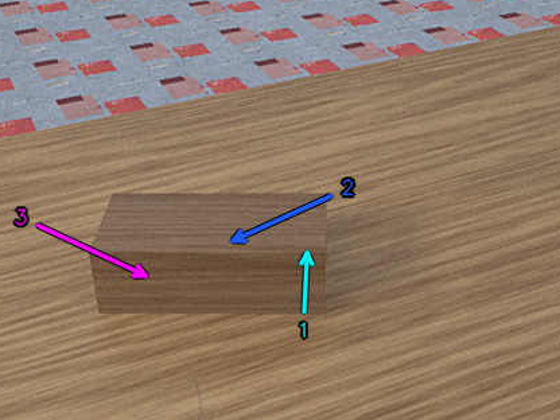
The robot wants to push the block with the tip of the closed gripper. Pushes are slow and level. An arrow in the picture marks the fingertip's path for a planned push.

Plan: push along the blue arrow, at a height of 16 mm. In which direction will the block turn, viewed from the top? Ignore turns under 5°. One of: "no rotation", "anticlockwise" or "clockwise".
clockwise
